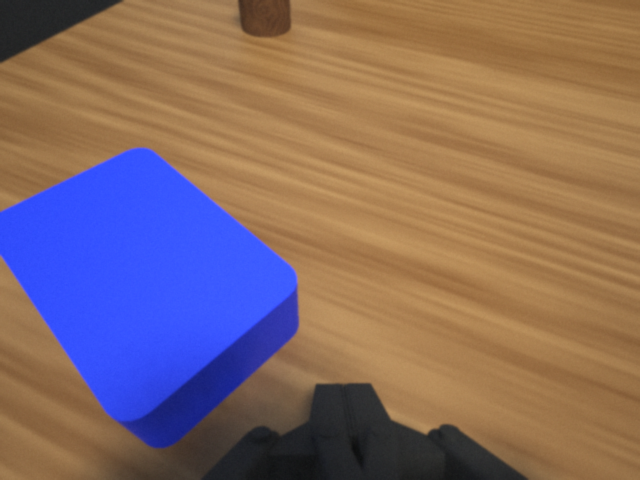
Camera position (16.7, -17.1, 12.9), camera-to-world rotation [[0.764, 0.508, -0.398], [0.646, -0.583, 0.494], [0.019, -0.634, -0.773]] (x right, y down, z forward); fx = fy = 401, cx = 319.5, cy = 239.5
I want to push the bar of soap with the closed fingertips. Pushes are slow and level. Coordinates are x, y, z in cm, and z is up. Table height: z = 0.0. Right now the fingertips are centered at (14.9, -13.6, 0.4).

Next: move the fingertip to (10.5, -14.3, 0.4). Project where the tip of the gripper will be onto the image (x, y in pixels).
(227, 331)

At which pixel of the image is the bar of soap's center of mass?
(148, 274)

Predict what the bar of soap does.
It slides along with almost no turn.

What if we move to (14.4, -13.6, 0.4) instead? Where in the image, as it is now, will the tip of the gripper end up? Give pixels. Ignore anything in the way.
(329, 390)

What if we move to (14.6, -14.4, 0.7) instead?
(319, 415)

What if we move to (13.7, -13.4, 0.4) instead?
(316, 373)
